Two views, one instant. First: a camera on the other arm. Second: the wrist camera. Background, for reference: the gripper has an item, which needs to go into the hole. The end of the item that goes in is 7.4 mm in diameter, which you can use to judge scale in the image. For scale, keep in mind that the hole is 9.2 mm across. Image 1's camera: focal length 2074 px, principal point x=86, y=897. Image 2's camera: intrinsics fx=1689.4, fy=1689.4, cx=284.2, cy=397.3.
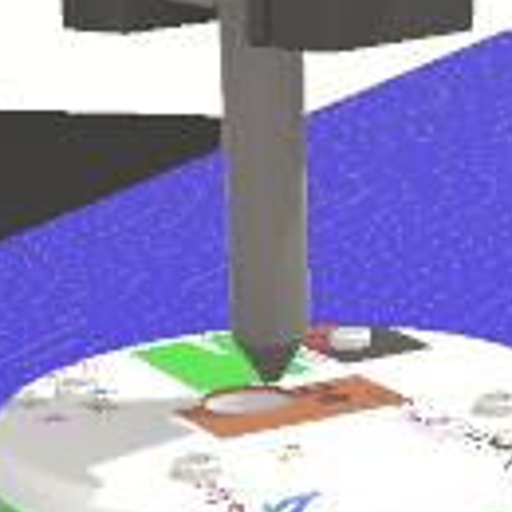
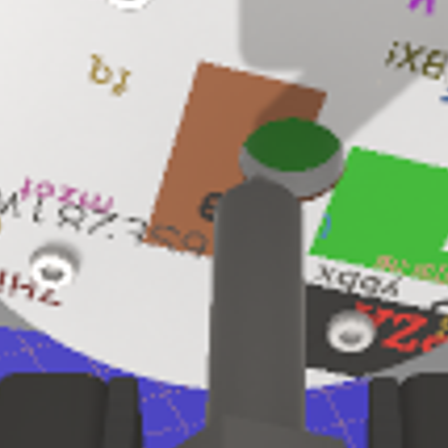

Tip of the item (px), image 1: x=271, y=381
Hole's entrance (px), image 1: x=247, y=398
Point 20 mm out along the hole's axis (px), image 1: x=239, y=184
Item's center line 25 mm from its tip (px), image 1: x=263, y=105
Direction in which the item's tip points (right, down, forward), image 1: [0.07, 0.87, 0.50]
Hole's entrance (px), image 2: x=292, y=161
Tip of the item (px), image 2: x=259, y=181
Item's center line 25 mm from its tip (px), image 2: x=256, y=394
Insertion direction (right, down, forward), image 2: [0.00, -0.72, 0.69]
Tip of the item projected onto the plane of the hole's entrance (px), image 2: x=259, y=166
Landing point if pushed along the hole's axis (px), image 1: x=271, y=402
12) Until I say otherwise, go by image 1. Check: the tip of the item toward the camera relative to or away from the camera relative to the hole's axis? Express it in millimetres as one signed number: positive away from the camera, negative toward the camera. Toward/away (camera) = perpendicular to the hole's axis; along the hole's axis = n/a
-2
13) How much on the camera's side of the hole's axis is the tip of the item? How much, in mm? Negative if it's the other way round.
2
